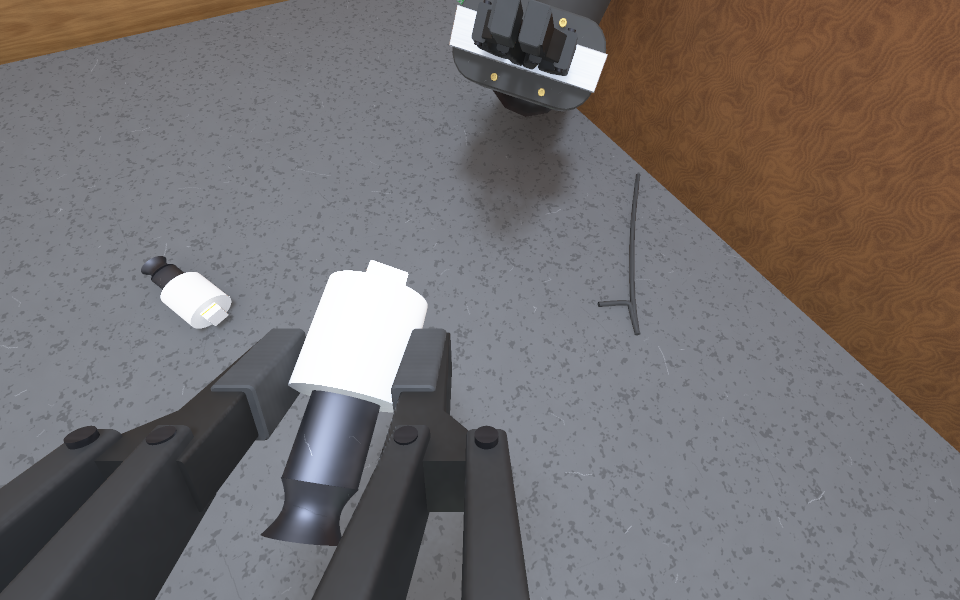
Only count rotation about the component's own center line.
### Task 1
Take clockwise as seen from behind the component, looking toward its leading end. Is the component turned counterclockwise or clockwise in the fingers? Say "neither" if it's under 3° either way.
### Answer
clockwise

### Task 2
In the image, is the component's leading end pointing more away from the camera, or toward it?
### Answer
away

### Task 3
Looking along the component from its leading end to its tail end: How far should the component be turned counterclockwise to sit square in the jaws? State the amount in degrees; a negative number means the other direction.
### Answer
-26
